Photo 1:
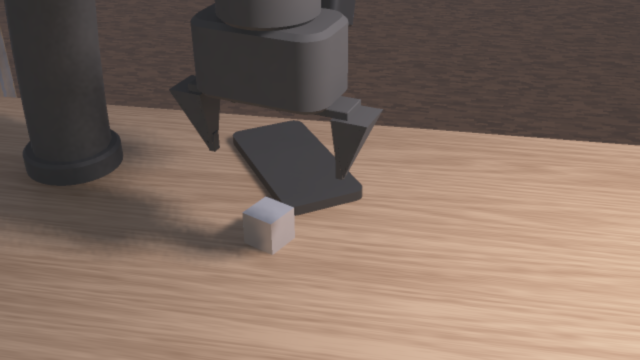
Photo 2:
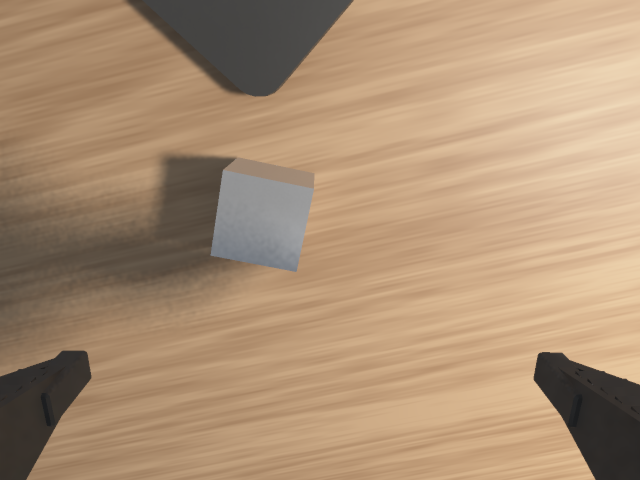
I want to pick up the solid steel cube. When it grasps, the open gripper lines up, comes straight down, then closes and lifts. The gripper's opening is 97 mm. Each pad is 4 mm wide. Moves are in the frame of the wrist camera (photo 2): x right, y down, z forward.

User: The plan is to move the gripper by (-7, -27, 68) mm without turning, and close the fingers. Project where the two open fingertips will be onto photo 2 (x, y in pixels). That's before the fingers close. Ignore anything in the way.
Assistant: (166, 240) and (429, 242)

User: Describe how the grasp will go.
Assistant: It's held firmly, and lifts cleanly.

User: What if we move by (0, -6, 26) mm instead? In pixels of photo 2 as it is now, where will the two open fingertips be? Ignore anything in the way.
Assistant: (139, 315) and (489, 317)

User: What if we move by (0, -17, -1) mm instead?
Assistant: (88, 285) and (536, 287)

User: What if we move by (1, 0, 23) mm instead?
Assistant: (138, 340) and (496, 341)

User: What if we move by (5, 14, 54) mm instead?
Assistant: (186, 361) and (472, 362)

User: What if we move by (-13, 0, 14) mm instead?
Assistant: (68, 348) and (457, 350)

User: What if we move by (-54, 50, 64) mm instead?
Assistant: (31, 454) and (300, 454)

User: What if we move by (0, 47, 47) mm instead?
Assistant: (166, 470) and (466, 470)
